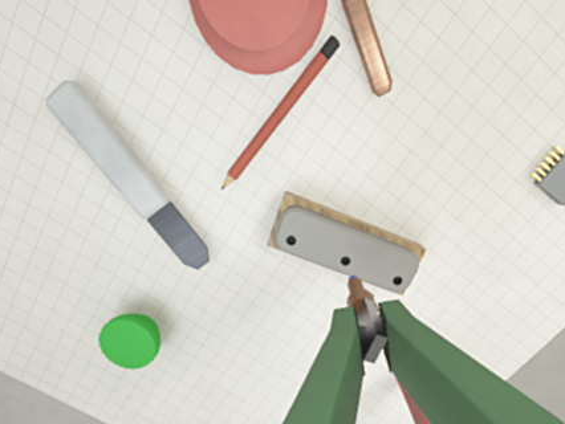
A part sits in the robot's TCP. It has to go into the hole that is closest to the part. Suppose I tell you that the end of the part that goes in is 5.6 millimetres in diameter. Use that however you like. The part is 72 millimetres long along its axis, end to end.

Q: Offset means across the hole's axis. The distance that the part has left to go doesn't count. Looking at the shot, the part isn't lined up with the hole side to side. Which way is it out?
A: Right

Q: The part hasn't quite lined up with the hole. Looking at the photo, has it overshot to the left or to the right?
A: It has overshot to the right.

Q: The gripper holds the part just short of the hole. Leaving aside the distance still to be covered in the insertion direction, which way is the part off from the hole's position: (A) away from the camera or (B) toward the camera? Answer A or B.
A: A

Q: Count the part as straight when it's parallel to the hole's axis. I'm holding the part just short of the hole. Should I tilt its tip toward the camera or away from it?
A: Away from the camera.
